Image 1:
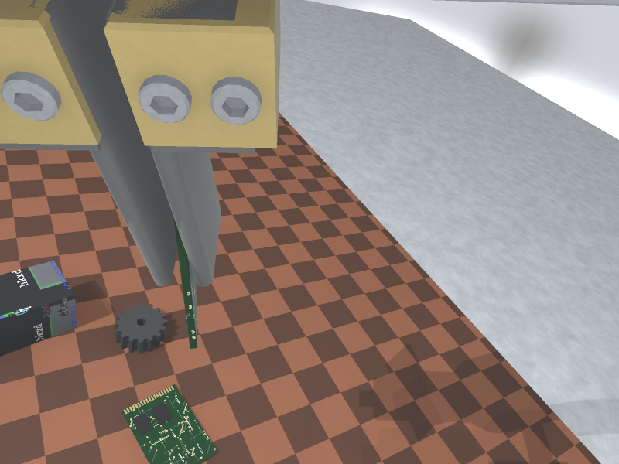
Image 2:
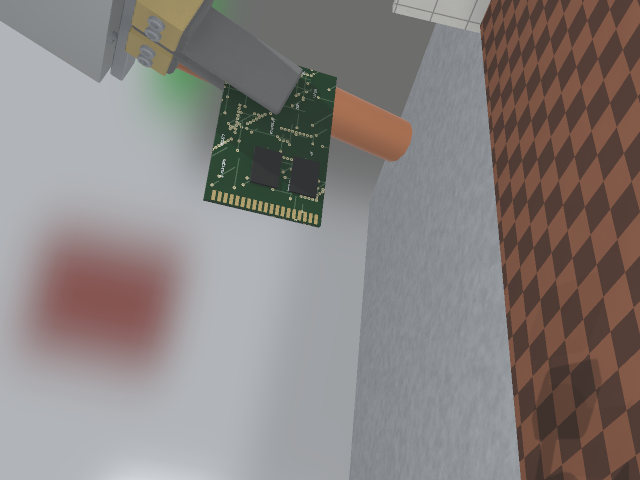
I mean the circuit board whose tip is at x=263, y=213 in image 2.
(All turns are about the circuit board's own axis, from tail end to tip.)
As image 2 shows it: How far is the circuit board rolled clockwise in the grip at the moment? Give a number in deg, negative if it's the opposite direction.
-3

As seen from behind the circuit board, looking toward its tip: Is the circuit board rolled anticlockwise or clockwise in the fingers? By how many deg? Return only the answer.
3° clockwise
